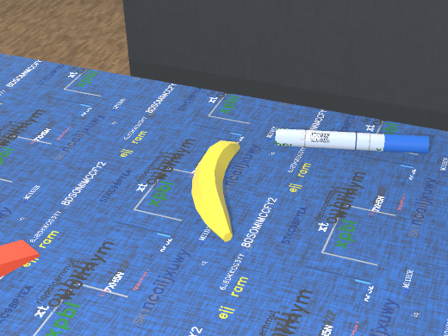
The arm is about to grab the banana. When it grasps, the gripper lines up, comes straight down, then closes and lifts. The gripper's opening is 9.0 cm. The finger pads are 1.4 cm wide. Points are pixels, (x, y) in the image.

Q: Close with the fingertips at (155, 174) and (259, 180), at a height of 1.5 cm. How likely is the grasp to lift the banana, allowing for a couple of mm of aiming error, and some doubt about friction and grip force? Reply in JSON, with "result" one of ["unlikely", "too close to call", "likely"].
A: {"result": "too close to call"}
